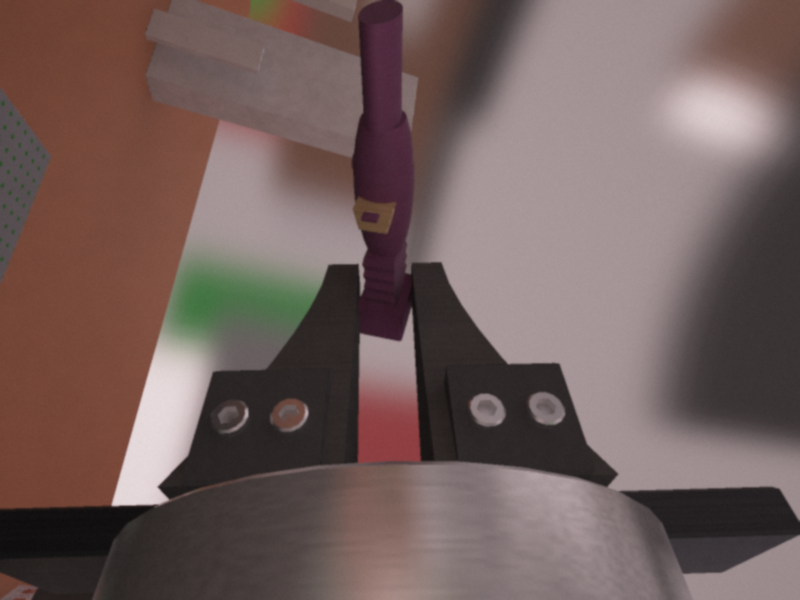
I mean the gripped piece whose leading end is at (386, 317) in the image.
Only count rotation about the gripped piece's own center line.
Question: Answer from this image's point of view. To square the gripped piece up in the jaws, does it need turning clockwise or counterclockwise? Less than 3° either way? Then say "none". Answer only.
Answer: Counterclockwise
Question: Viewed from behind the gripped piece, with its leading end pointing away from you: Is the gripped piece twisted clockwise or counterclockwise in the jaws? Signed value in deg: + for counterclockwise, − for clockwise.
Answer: -16
